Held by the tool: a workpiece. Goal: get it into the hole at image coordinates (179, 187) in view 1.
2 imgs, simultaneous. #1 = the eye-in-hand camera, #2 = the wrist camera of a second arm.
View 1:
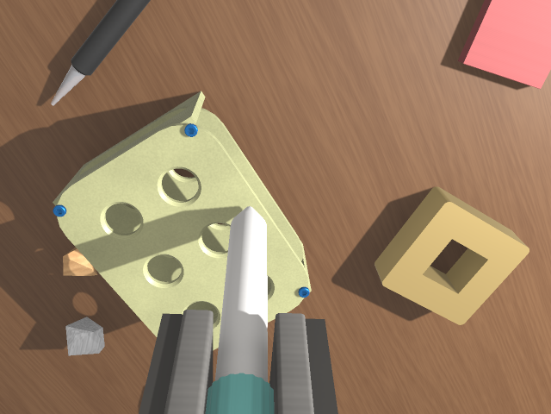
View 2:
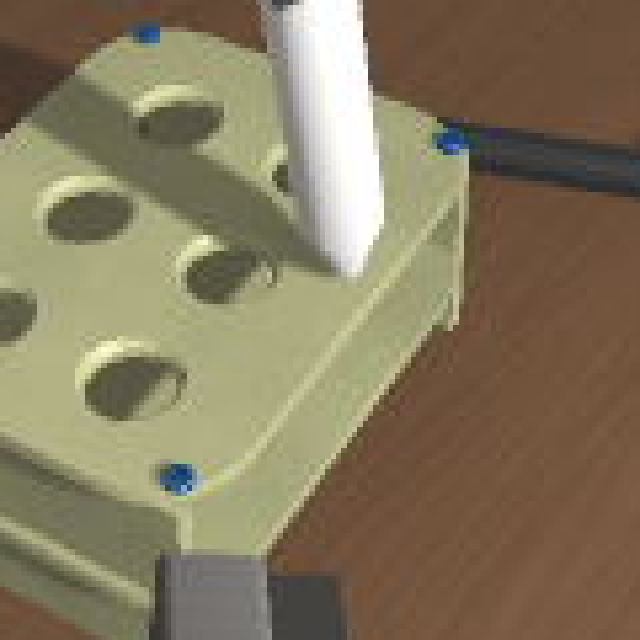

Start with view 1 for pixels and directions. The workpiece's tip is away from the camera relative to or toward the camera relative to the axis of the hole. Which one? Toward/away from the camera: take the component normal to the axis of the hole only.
away

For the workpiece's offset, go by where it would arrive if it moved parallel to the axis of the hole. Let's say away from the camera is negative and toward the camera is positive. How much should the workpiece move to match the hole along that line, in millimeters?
+3 mm

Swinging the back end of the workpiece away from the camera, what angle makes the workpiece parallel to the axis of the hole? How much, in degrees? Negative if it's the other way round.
-6

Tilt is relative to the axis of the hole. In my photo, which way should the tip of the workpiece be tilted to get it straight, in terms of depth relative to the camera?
Away from the camera

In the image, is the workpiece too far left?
No

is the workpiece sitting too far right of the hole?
yes

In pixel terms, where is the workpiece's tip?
(249, 209)

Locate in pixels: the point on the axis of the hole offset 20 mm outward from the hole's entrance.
(171, 210)

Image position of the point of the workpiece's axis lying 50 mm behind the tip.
(245, 301)

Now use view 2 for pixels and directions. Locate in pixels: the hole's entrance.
(314, 167)

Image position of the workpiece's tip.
(348, 271)

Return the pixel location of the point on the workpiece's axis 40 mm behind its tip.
(318, 68)

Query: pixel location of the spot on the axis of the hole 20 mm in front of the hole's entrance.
(313, 70)

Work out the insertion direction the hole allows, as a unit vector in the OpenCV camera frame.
[0.06, 0.75, 0.66]

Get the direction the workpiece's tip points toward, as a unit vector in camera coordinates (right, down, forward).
[0.17, 0.72, 0.67]

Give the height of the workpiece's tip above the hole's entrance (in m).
0.003 m

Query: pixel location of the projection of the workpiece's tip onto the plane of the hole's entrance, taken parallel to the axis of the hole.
(348, 285)

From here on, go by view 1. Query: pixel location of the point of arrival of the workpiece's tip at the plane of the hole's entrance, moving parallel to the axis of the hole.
(249, 206)

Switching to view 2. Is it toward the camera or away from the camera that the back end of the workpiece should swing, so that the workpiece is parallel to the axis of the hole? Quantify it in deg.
away, 2°
